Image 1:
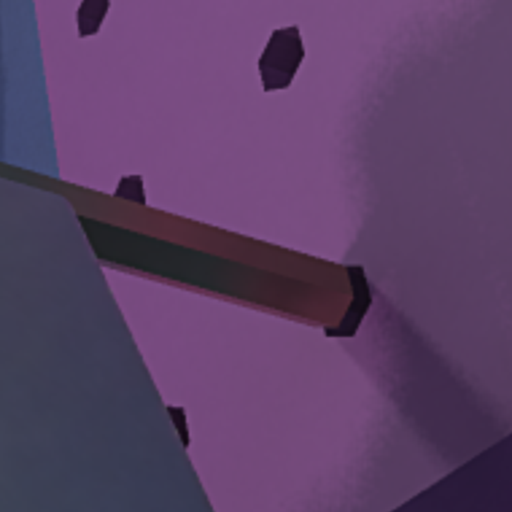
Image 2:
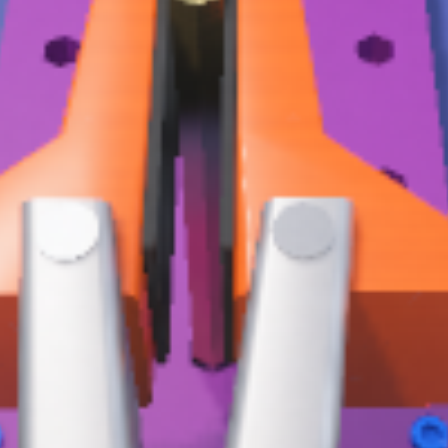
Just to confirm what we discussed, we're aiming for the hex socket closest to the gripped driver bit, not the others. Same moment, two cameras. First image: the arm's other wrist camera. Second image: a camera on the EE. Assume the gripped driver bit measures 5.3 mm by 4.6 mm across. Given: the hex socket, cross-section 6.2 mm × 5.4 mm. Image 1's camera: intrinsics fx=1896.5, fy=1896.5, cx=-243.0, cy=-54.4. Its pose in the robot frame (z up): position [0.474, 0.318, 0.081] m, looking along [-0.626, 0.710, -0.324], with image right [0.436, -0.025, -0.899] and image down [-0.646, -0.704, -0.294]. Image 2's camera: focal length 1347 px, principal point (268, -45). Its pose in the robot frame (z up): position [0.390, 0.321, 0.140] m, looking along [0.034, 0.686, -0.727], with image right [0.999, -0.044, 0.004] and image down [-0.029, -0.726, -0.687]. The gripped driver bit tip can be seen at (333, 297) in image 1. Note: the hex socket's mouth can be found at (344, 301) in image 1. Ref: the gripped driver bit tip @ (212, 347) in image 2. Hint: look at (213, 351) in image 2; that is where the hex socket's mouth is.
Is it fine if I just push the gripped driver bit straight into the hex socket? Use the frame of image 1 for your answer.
Yes. It's lined up and straight, so slide it straight in.
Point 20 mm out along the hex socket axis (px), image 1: (120, 235)
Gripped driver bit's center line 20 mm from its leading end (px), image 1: (109, 231)
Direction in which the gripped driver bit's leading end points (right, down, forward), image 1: [0.90, 0.30, 0.33]
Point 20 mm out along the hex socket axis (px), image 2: (208, 266)
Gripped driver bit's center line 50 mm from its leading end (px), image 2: (202, 96)
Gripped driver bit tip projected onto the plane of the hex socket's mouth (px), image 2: (213, 351)
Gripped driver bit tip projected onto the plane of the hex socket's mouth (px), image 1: (344, 300)
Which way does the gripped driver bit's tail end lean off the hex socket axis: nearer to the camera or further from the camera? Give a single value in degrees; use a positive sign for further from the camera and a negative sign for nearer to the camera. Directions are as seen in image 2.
0
